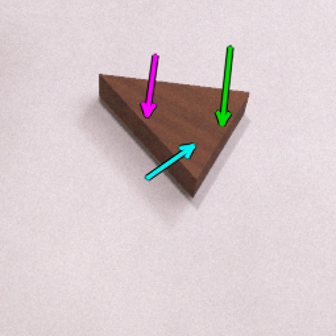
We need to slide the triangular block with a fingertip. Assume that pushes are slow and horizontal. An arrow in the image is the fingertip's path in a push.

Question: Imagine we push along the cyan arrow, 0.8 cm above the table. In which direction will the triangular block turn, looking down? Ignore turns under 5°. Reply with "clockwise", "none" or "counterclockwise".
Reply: counterclockwise

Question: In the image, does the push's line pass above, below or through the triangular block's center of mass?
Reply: Below it

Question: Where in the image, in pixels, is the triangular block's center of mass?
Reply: (179, 124)

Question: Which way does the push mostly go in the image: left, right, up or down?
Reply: right
